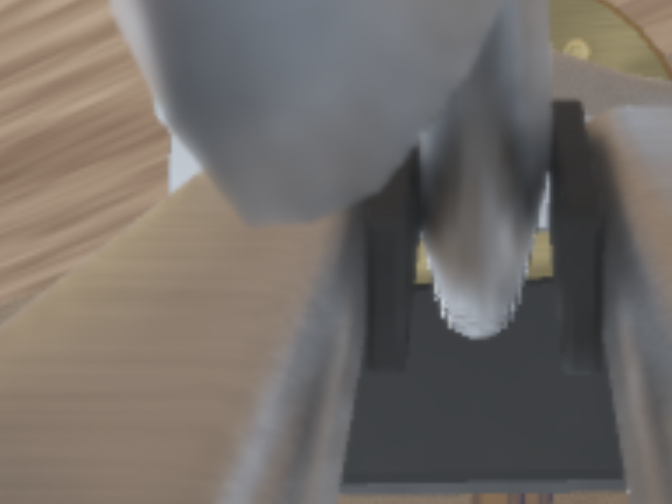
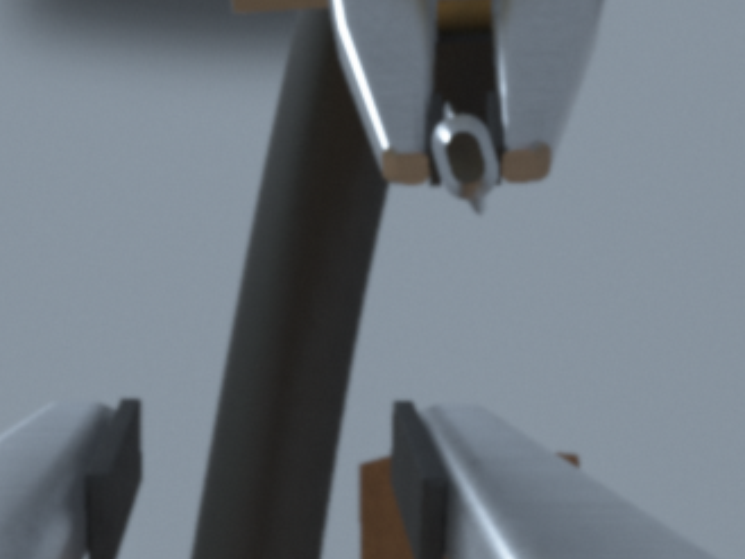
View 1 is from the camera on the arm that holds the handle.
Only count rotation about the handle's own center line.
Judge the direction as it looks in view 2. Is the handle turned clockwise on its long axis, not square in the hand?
No

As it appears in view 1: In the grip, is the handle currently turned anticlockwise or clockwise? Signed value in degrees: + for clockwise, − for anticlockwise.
16

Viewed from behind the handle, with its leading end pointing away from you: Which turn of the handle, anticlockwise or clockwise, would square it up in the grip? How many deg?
Anticlockwise, 16 degrees
